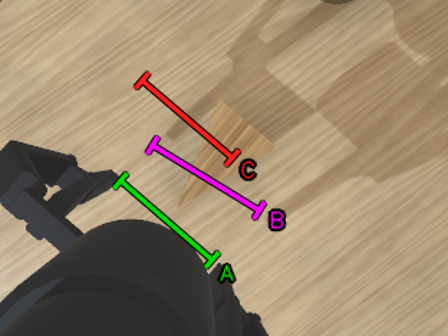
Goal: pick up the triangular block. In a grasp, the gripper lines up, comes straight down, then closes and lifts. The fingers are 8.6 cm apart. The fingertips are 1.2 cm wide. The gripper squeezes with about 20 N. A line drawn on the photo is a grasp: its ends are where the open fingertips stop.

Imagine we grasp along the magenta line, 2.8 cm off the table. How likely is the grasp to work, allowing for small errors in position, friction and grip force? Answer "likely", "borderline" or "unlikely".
likely
